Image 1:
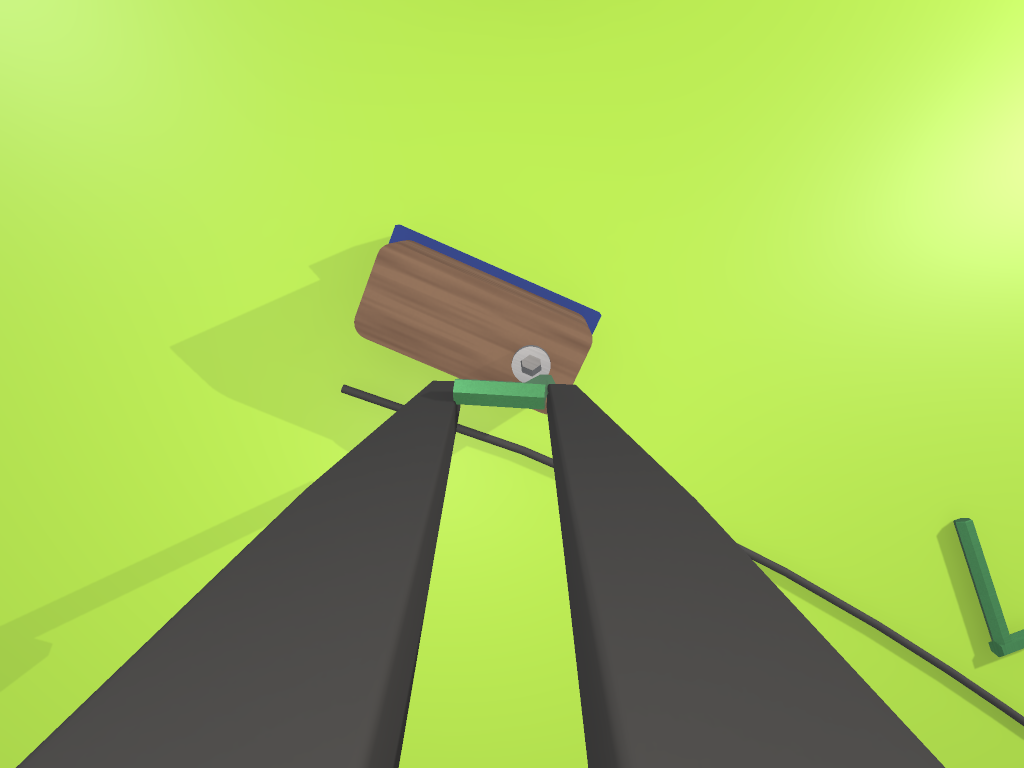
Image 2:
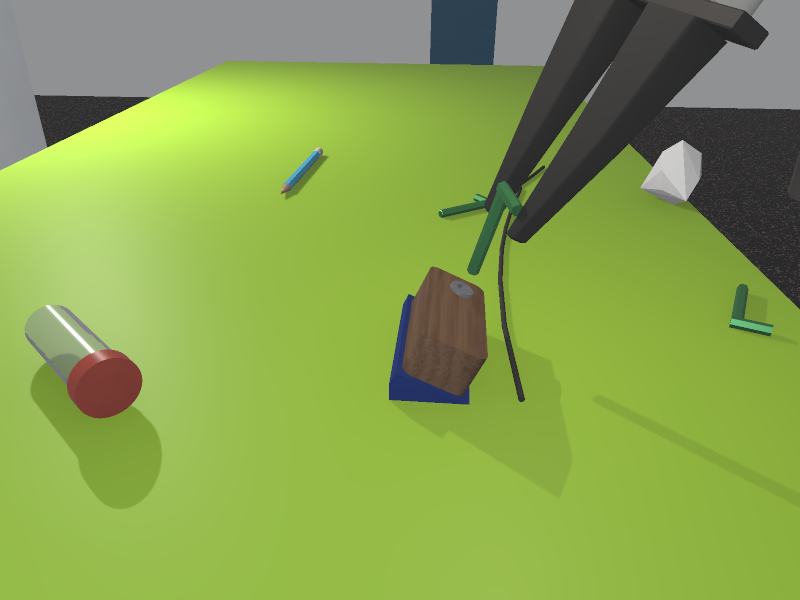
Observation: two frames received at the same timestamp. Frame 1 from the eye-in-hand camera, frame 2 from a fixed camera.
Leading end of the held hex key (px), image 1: (545, 383)
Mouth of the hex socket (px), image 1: (531, 365)
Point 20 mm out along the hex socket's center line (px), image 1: (530, 385)
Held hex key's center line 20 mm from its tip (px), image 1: (539, 388)
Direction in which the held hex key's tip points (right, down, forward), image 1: [0.12, -0.06, 0.99]
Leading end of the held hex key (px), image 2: (472, 272)
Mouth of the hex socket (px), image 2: (462, 287)
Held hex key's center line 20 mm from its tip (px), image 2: (486, 236)
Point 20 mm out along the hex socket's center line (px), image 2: (483, 251)
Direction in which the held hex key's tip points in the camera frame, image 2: [-0.24, 0.75, 0.61]
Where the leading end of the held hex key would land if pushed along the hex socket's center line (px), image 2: (465, 284)
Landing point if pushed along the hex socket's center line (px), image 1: (545, 376)
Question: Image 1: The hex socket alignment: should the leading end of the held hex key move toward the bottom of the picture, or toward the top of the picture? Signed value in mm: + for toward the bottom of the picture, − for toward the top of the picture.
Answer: -3.2
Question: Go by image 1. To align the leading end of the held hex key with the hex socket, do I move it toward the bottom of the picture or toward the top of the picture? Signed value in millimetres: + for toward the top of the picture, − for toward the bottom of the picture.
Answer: 3.2
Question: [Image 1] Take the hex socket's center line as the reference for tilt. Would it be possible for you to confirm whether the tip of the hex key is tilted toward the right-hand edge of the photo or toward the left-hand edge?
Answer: It is tilted toward the right-hand edge.
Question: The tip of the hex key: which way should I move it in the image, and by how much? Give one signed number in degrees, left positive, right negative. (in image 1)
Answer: 5°
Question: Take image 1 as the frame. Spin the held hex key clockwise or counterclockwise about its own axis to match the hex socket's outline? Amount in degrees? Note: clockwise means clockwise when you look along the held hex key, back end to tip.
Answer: 21 degrees clockwise
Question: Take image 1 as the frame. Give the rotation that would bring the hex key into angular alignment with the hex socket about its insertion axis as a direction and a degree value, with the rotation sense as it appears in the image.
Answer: clockwise 21 deg
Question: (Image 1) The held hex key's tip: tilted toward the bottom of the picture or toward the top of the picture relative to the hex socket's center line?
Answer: Down
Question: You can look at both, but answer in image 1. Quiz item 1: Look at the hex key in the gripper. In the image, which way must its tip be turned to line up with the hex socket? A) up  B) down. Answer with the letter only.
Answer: A
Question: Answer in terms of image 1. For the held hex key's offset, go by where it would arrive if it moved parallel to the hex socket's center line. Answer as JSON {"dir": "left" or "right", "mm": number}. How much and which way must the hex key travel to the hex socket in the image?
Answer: {"dir": "left", "mm": 4.0}
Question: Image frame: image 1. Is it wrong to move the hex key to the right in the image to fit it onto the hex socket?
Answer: Yes
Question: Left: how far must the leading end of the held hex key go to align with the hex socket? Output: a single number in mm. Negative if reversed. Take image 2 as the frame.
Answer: 0.3
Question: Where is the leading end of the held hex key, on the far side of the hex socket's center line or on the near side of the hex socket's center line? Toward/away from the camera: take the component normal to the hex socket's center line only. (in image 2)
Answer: Far side
